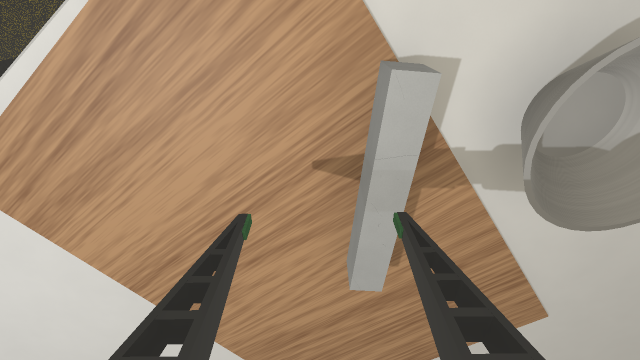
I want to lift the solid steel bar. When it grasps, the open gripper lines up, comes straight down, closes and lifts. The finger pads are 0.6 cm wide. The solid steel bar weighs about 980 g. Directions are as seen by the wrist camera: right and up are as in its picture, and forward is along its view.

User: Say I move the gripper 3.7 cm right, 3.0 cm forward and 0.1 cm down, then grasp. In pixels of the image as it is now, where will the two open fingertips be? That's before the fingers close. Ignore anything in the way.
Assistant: (323, 212) and (441, 211)

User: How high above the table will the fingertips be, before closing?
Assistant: 3.7 cm

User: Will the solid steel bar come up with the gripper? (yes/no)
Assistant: no

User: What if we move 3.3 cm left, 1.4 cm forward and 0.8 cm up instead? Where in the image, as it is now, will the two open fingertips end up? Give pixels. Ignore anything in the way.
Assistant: (199, 200) and (328, 198)

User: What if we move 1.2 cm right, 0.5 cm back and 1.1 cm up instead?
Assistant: (273, 196) and (419, 194)

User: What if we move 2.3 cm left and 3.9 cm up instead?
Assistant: (206, 143) and (347, 141)

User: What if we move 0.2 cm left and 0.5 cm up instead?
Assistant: (247, 207) and (388, 205)

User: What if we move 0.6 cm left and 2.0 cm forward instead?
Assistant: (250, 213) and (374, 212)

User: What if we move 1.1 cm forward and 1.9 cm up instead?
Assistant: (256, 181) and (388, 180)

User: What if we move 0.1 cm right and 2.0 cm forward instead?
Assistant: (261, 213) and (385, 211)

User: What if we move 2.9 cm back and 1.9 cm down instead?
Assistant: (235, 272) and (410, 270)
